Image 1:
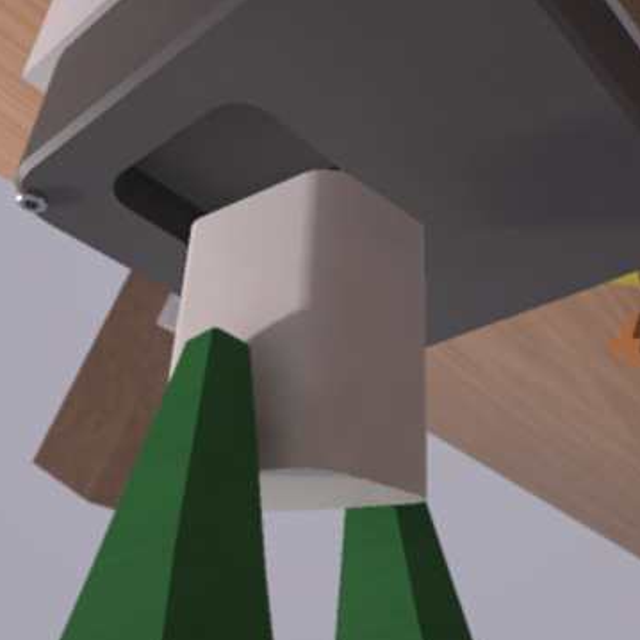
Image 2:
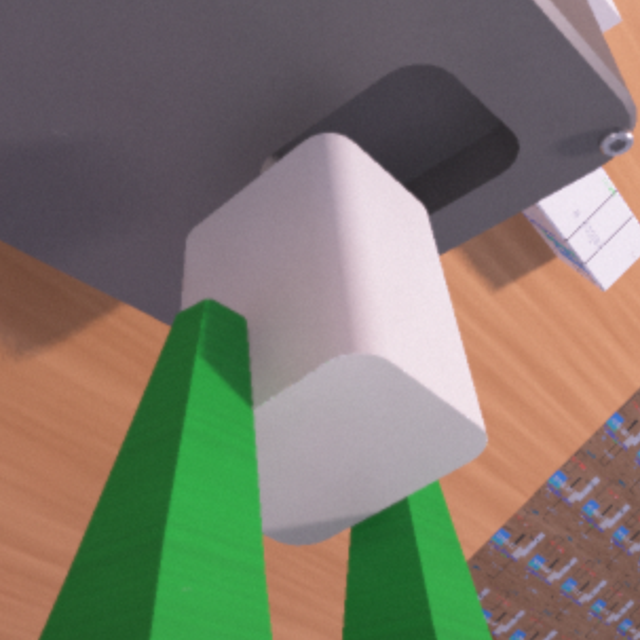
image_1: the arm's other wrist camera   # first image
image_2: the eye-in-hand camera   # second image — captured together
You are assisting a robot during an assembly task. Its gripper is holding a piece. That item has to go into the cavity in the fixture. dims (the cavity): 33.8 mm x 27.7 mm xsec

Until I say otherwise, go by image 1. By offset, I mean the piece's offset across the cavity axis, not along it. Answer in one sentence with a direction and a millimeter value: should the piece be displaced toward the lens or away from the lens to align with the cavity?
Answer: It should be displaced 4.4 mm away from the lens.

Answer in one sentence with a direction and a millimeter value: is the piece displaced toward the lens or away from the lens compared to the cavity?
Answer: It is displaced 4.4 mm toward the lens.

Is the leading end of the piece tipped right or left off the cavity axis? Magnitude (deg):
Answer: 0°

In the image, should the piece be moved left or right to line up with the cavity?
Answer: Left

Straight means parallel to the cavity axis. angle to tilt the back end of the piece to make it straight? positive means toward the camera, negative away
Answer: +10°

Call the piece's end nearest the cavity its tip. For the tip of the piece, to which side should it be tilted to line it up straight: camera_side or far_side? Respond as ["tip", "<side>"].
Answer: ["tip", "far_side"]
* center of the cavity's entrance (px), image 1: [229, 189]
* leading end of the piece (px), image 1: [306, 229]
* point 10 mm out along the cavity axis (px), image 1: [222, 239]
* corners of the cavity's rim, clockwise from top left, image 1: [96, 189], [240, 89], [365, 190], [221, 265]
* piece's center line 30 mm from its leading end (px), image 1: [292, 432]
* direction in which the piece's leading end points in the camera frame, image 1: [0.06, -0.88, 0.47]
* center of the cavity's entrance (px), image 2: [389, 164]
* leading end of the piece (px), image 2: [306, 232]
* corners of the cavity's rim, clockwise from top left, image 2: [242, 174], [424, 47], [536, 154], [361, 254]
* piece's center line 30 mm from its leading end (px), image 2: [322, 402]
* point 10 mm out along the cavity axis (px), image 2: [397, 215]
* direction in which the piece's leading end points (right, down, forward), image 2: [-0.06, -0.61, 0.79]
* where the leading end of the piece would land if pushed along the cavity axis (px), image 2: [303, 181]
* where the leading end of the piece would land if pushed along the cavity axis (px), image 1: [309, 179]
